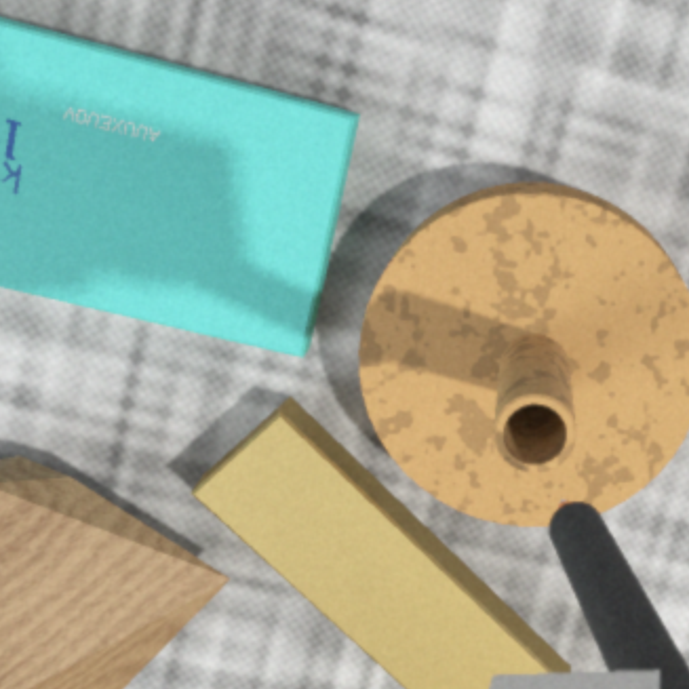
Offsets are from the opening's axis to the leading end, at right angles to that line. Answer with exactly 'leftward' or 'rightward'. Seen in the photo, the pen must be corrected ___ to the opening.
leftward
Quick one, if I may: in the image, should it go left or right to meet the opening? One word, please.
left
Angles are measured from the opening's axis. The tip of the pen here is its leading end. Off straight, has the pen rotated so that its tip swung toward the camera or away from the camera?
Away from the camera
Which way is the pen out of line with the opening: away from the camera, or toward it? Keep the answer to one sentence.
It is out of line away from the camera.
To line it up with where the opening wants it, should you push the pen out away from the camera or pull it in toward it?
Pull in
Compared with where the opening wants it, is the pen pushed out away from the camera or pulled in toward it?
Pushed out
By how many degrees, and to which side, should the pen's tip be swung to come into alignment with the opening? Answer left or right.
7 degrees, right
